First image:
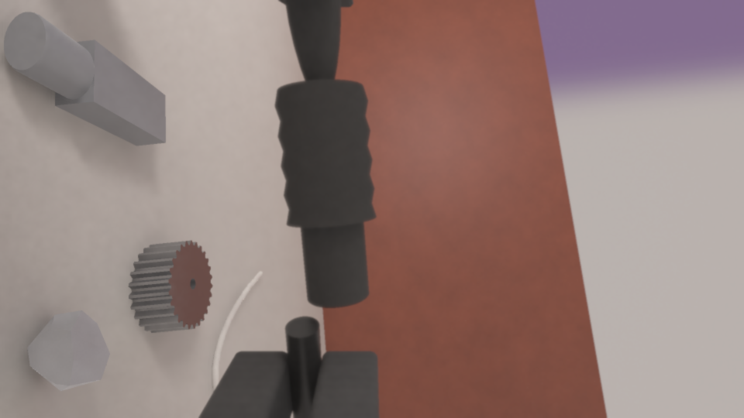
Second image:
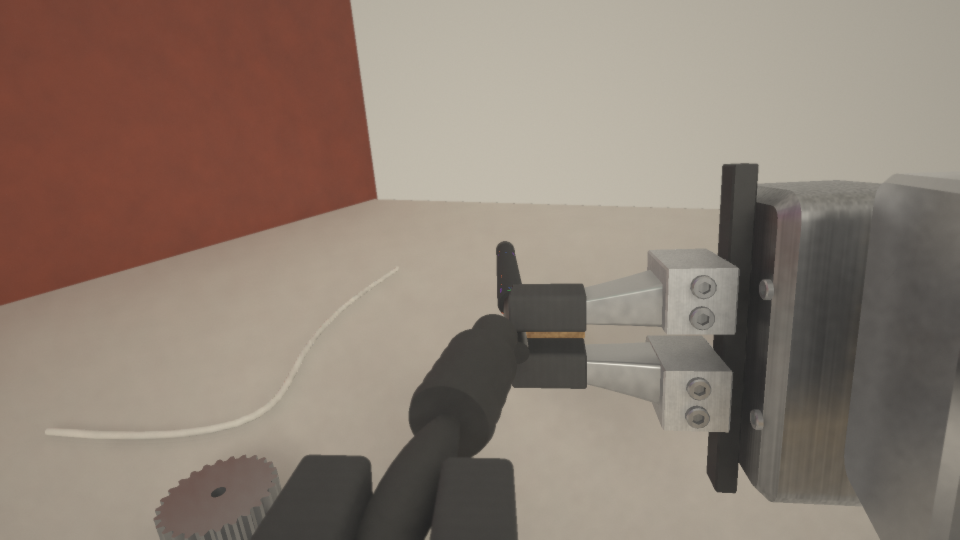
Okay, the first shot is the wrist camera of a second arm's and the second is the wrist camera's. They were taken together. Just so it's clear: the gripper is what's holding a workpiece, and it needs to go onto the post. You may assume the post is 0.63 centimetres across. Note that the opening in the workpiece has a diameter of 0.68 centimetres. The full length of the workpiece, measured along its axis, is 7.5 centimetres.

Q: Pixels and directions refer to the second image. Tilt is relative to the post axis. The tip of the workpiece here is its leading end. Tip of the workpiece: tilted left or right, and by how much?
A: Right by 13.1°
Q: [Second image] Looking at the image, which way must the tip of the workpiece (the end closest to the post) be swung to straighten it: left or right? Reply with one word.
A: left
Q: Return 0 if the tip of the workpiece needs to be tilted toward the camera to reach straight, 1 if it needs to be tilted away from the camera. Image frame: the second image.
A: 1
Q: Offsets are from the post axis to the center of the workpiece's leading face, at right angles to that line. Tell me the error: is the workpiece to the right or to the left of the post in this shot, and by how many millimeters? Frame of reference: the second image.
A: To the left, 6 millimeters
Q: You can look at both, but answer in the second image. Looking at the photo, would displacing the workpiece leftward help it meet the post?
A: No
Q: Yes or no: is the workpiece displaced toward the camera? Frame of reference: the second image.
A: Yes
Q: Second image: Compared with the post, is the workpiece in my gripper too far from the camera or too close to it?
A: It's too close to the camera.
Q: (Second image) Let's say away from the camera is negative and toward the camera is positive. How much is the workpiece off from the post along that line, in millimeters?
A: +6 mm
